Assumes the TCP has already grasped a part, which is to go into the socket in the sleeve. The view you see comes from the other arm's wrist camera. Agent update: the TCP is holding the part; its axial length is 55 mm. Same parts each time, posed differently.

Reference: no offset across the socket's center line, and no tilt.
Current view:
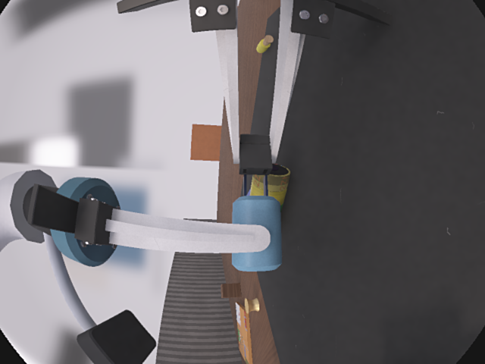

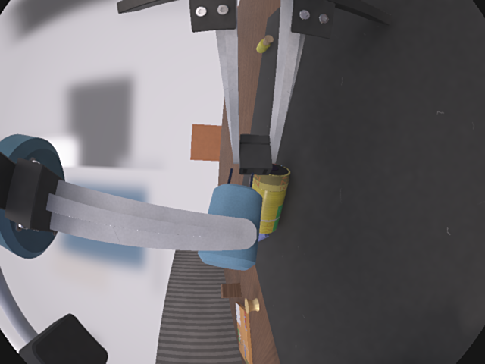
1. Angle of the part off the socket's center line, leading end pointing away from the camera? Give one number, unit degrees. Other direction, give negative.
15
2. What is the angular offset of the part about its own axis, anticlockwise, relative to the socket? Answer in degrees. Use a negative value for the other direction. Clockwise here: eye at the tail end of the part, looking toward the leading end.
-4
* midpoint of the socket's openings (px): [255, 171]
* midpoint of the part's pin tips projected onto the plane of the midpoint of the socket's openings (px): [241, 170]

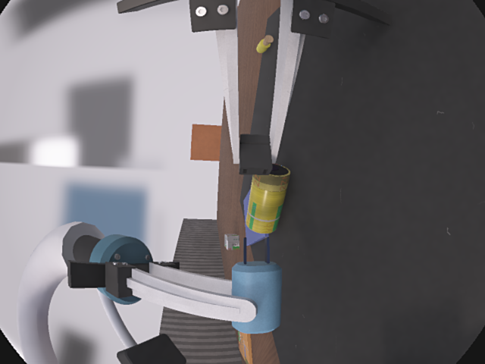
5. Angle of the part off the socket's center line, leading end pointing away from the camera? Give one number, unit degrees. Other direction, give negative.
0
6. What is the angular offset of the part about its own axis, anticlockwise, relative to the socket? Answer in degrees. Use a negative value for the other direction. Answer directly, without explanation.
0
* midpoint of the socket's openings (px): [255, 171]
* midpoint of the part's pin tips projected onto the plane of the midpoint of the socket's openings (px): [255, 171]

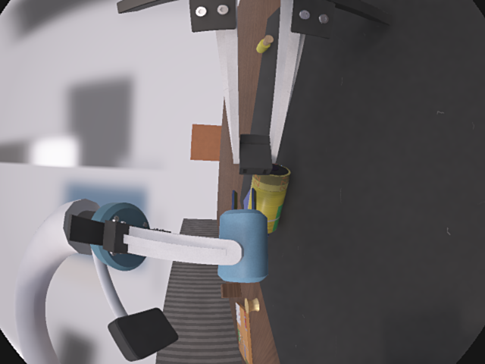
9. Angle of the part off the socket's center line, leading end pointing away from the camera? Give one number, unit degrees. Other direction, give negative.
4
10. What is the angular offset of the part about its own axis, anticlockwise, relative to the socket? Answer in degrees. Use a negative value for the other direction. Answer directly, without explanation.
21
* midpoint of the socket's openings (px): [255, 171]
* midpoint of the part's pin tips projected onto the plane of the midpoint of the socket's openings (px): [244, 174]

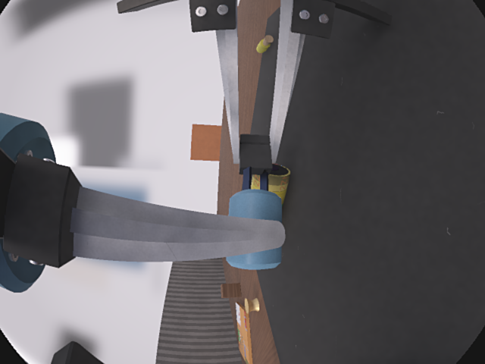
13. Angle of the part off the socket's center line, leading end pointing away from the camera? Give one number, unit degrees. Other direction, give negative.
1
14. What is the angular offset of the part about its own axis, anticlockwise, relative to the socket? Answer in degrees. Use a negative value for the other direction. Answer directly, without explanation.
-30
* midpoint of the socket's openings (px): [255, 171]
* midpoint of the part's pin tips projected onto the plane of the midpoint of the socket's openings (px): [256, 168]
